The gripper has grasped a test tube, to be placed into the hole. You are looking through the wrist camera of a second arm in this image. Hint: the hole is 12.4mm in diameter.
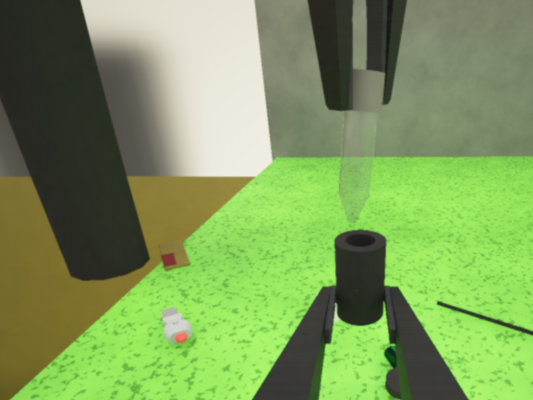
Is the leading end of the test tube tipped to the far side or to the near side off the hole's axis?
near side
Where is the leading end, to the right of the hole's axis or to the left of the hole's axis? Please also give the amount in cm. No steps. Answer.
left, 0.3 cm
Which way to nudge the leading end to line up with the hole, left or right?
right
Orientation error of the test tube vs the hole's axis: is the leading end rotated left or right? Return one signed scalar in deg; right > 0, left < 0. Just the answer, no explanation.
-4.9
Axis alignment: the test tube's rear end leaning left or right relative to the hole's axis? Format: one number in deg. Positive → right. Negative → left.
4.9
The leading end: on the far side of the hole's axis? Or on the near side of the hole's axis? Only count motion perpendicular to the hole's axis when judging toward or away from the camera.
near side
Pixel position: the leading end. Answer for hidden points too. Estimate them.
(351, 221)
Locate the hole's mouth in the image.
(360, 240)
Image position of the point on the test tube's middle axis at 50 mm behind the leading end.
(363, 76)
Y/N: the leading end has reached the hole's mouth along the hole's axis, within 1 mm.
no
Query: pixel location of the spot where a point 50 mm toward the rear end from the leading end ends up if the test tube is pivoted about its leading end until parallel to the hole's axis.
(350, 76)
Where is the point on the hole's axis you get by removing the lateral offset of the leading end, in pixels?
(360, 217)
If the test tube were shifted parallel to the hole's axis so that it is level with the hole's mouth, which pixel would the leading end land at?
(351, 244)
